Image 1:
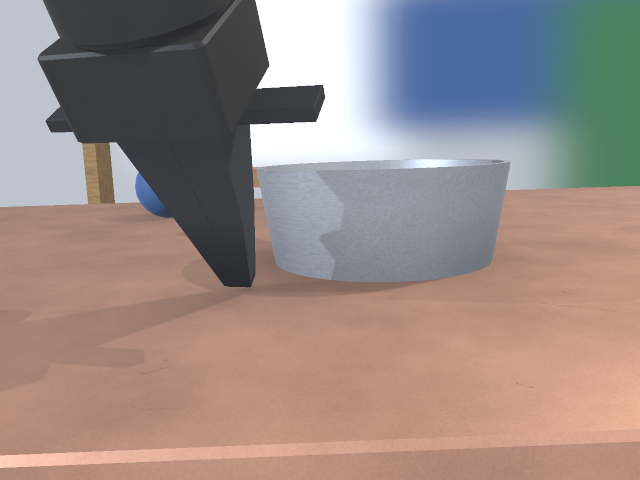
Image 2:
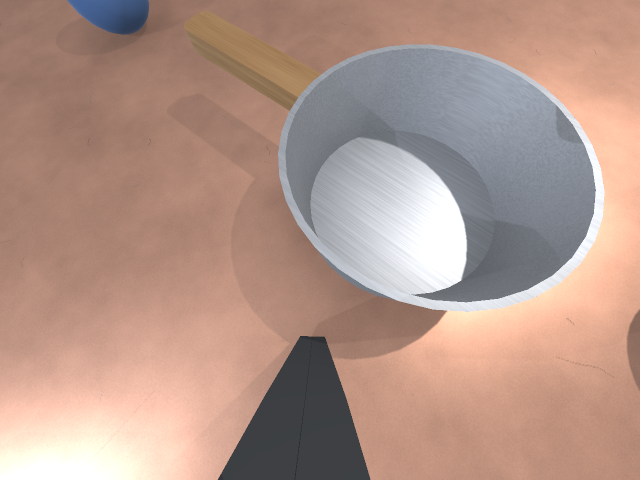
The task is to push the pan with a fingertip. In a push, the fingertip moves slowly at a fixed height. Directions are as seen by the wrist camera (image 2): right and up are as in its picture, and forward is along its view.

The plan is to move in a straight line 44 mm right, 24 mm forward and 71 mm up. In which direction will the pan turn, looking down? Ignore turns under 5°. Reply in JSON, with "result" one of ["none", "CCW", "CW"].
{"result": "none"}

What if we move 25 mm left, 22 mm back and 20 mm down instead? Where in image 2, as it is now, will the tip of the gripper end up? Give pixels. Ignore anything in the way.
(258, 403)

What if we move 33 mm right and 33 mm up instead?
(371, 284)
